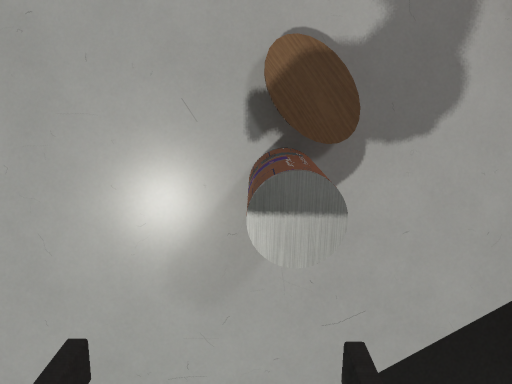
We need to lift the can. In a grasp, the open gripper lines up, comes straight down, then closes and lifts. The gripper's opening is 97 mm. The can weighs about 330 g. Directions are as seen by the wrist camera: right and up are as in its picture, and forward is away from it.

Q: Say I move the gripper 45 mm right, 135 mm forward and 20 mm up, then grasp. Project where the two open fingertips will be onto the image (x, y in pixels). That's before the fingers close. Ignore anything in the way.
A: (229, 253) and (364, 255)

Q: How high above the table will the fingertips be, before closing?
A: 101 mm

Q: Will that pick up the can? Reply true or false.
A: false

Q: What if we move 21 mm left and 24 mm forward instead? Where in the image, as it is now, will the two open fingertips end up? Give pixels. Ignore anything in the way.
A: (64, 337) and (283, 339)

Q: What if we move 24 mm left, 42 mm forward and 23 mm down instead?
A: (76, 370) and (276, 372)
